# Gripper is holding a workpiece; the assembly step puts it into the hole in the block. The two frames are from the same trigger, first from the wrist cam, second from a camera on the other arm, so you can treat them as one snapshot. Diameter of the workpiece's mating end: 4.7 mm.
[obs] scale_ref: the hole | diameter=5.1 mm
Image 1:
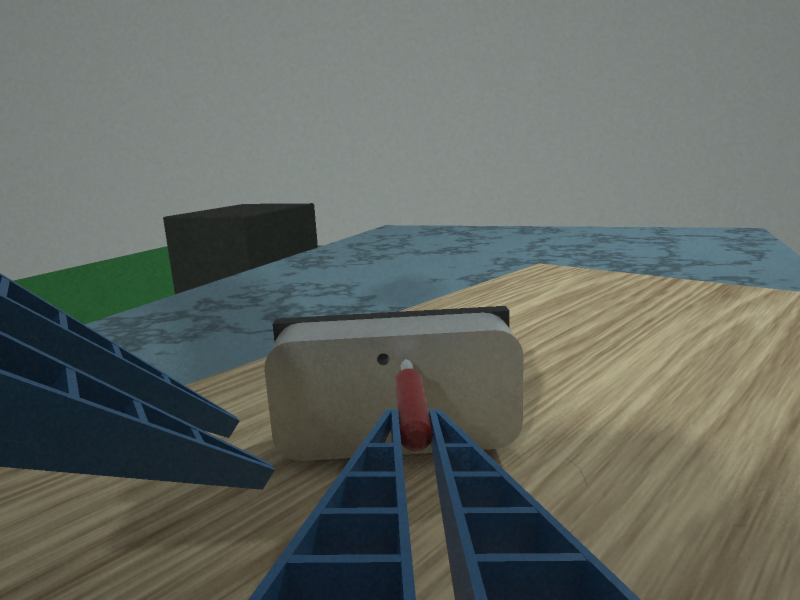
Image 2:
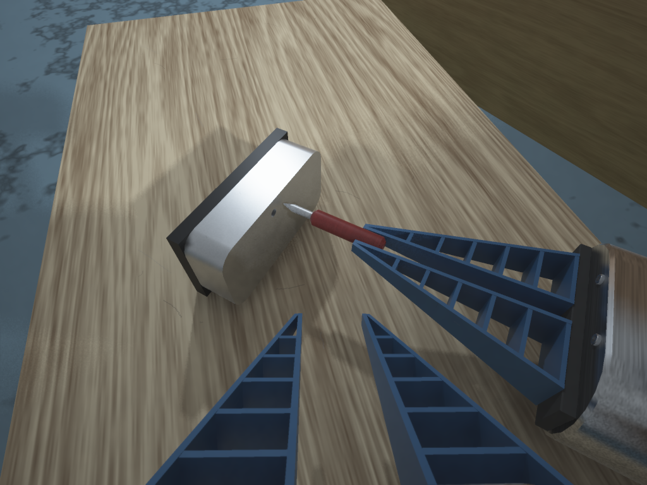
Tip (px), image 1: (405, 359)
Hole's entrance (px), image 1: (383, 359)
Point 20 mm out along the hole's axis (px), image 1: (383, 378)
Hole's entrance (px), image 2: (273, 212)
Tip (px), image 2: (283, 203)
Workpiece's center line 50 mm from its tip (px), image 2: (359, 236)
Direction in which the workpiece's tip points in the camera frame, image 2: [-0.88, -0.39, 0.28]
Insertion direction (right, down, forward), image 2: [-0.88, -0.39, 0.28]
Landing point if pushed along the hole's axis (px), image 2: (282, 203)
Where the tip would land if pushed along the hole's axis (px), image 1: (405, 358)

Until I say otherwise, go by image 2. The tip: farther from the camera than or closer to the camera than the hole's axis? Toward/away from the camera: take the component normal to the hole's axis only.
Farther

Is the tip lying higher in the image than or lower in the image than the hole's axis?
Higher
